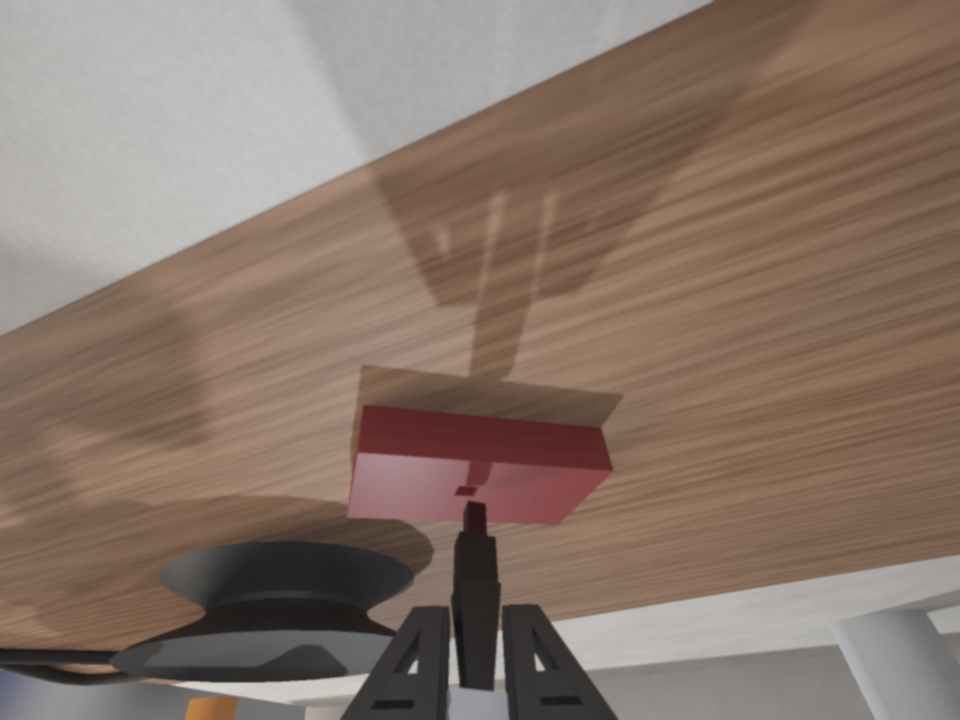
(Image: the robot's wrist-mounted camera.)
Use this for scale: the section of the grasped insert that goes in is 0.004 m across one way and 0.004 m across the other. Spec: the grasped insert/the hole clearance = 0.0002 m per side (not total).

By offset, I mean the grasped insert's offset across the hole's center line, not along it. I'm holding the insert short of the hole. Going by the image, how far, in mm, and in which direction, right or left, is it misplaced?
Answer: 1.4 mm, right

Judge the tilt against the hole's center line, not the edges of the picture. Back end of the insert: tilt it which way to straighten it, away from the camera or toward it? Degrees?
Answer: Away from the camera, 17°

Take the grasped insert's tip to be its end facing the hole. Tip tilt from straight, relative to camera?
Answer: 17° away from the camera.

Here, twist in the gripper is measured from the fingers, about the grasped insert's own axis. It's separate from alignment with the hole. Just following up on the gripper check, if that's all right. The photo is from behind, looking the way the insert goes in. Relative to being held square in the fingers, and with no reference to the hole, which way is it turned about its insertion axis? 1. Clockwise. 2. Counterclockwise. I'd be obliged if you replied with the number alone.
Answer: 1

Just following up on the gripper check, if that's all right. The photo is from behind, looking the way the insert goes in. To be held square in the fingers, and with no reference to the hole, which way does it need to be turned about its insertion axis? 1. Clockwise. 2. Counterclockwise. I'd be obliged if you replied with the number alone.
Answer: 2

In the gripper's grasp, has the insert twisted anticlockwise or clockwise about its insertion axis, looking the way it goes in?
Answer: Clockwise

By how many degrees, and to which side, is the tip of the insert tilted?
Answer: 3° to the right

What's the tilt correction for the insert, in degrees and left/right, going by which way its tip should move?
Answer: 3° left

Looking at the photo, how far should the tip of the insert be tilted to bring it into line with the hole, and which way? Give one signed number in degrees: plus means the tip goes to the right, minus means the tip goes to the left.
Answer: -3°
